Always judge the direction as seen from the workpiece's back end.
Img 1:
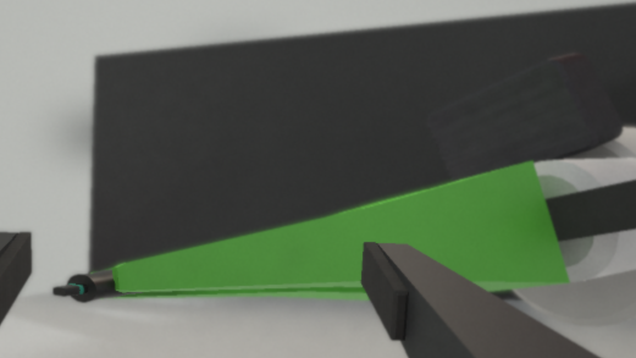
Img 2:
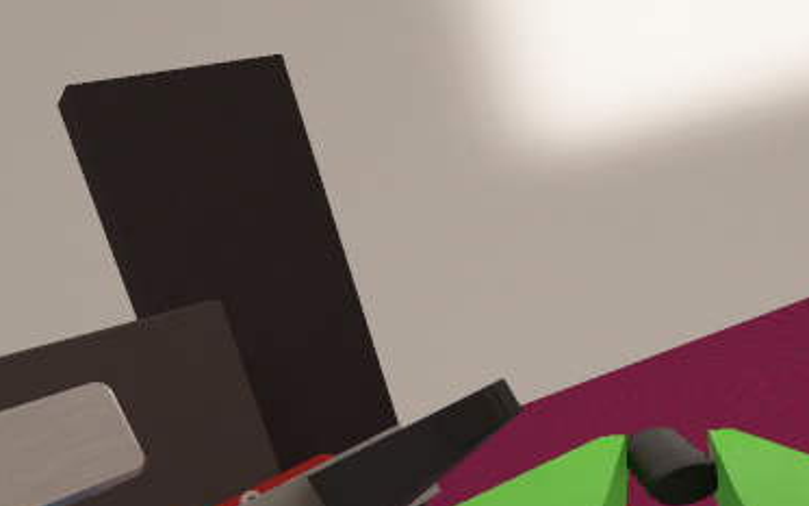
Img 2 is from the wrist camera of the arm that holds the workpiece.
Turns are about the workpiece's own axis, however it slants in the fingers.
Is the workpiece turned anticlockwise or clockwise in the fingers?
Anticlockwise
